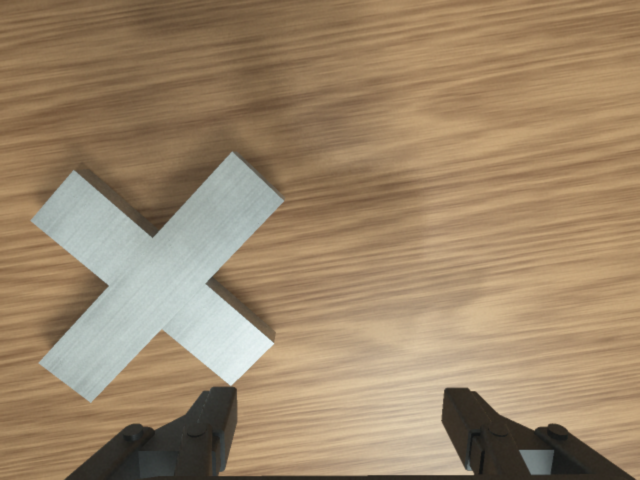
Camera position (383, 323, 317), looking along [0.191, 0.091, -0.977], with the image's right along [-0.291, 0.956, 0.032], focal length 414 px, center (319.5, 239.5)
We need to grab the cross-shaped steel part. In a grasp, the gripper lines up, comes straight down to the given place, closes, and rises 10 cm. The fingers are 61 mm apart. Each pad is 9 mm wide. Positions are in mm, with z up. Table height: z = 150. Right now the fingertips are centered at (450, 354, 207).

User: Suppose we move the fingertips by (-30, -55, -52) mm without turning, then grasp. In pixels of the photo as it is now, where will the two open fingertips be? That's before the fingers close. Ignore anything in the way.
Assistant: (143, 224) and (298, 227)

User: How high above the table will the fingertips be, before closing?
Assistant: 5 mm

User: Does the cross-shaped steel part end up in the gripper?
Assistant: No

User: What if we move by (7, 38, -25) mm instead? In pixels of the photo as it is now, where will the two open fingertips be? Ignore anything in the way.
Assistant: (345, 405) and (509, 405)
